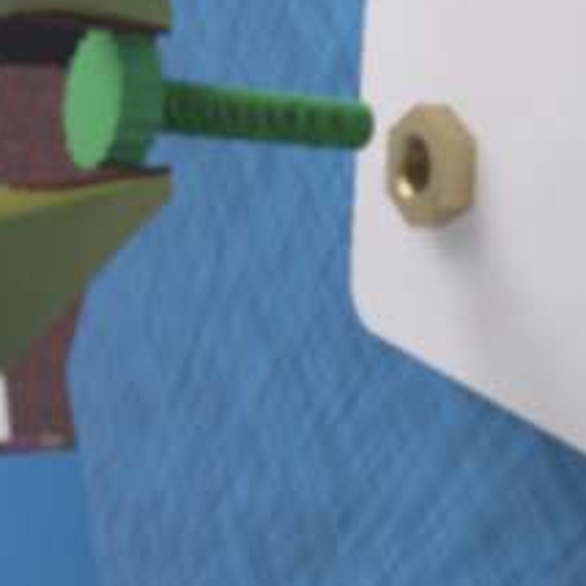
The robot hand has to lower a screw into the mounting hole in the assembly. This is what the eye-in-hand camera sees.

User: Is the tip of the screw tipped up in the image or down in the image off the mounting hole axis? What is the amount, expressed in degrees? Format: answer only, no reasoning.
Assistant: down, 3°

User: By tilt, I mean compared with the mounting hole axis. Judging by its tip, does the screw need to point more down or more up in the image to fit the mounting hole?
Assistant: up

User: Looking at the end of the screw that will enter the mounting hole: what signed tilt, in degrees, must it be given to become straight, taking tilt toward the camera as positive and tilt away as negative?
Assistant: 10°

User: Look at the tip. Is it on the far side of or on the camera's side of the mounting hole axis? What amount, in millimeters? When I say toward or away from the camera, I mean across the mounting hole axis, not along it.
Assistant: camera's side, 0.4 mm

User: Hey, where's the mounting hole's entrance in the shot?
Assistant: [412, 166]

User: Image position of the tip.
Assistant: [360, 126]

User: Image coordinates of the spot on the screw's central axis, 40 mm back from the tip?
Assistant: [125, 102]

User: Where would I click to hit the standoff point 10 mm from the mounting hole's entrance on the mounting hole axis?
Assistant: [355, 165]

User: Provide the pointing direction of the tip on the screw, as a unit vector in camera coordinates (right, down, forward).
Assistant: [0.89, 0.10, 0.45]

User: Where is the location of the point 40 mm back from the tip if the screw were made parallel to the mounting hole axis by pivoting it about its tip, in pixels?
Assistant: [108, 120]

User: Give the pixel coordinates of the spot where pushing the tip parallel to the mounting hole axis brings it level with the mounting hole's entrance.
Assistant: [414, 128]

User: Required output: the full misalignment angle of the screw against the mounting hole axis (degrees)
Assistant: 10°
